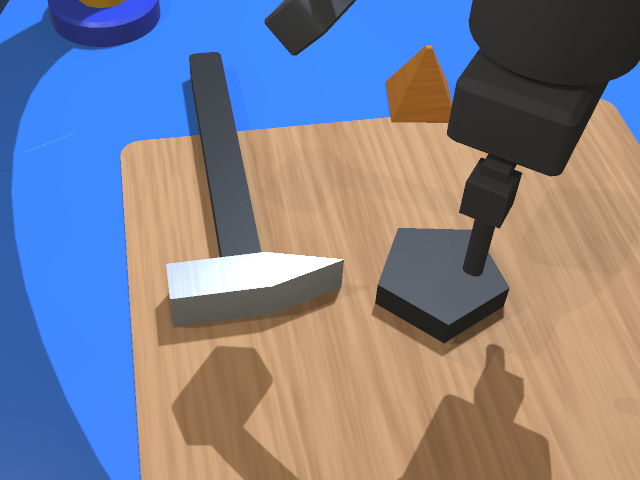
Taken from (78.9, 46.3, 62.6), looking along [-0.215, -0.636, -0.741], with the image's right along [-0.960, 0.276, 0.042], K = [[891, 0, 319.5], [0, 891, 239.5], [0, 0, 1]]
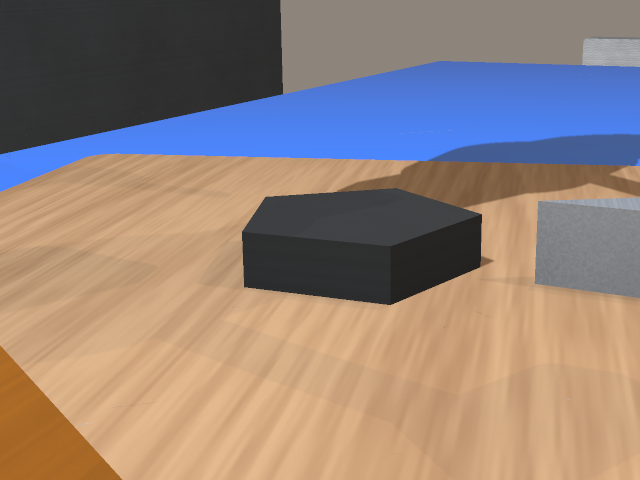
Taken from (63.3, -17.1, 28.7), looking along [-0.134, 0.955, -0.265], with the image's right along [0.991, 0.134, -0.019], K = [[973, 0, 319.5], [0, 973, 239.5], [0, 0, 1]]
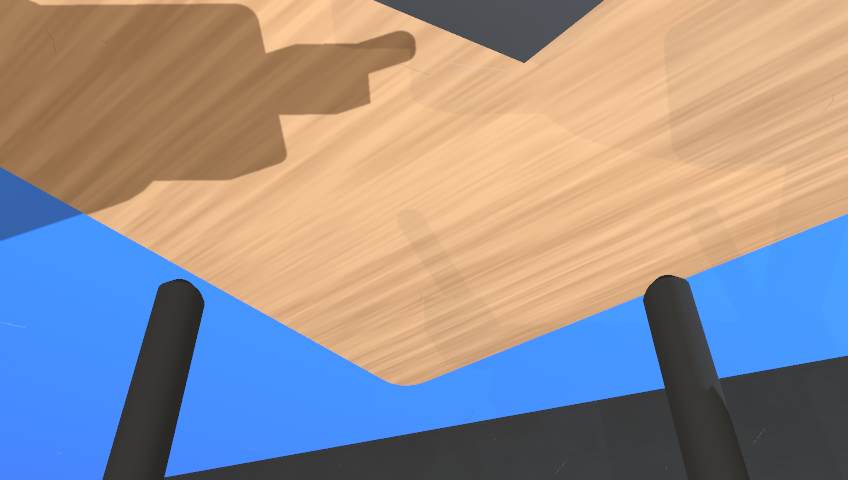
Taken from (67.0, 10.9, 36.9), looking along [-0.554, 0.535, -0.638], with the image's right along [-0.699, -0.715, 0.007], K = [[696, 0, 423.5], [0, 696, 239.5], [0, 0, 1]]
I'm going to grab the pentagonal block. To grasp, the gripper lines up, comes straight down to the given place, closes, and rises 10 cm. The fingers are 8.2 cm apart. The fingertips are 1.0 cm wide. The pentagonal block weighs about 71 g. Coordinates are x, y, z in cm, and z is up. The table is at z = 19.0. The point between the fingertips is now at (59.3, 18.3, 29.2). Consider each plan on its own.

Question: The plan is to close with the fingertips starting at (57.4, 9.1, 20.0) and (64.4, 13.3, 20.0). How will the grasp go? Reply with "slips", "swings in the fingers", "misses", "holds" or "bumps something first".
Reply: slips

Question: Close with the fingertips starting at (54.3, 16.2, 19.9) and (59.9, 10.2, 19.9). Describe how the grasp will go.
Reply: It slips out as the fingers close.
